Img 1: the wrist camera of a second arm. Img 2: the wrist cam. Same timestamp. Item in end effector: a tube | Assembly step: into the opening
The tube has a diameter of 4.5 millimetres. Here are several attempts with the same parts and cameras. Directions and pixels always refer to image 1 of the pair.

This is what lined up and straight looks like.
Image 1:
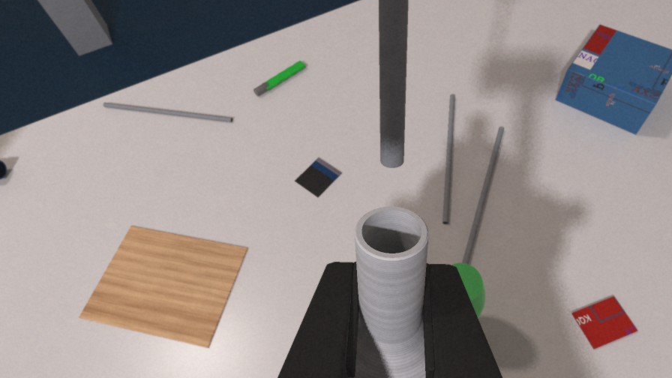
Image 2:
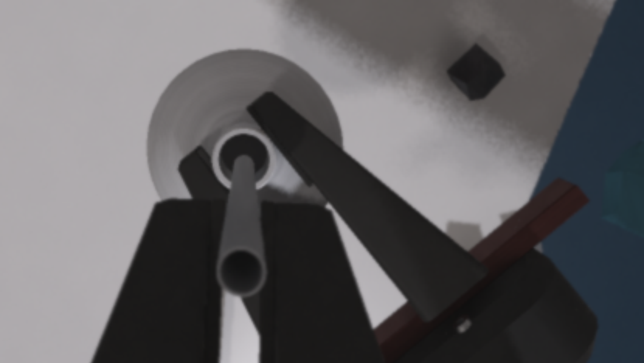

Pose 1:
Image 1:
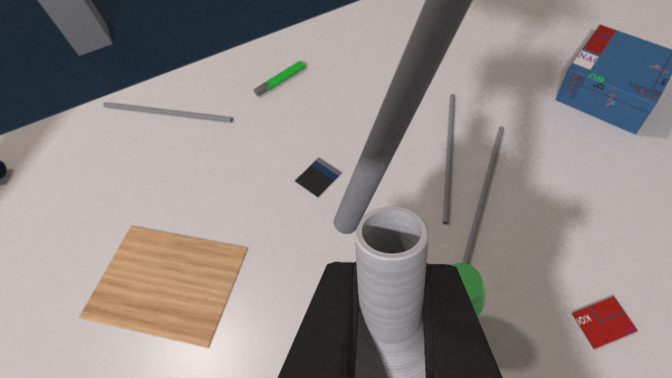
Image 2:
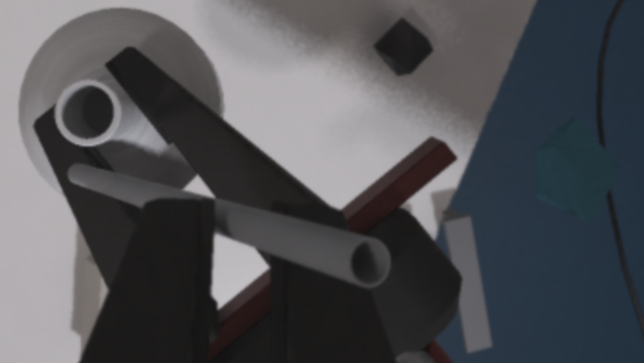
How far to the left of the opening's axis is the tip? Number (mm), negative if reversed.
9.0
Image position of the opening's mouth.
(391, 230)
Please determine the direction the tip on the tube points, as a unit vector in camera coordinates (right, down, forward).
[-0.26, 0.60, 0.76]
